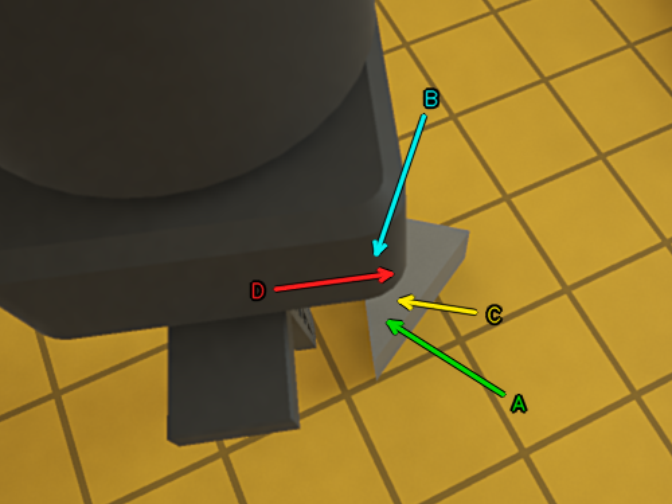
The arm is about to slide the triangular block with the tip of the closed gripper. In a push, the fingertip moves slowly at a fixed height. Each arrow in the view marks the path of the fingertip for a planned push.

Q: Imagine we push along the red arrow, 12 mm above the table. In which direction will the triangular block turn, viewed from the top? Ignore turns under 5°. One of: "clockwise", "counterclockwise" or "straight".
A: straight

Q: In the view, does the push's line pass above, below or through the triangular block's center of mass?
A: Through it

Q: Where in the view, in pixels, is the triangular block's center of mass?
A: [399, 276]

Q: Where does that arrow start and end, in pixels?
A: From [275, 289] to [390, 273]
